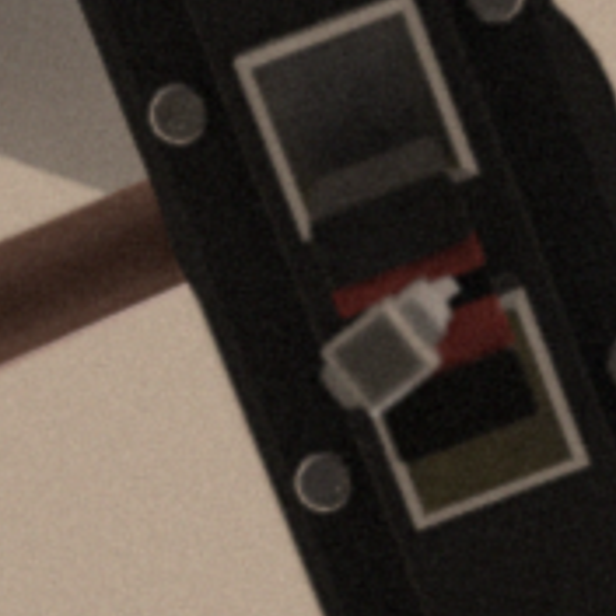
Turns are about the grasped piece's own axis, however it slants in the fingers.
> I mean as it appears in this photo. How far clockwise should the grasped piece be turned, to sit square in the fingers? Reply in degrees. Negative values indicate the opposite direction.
18
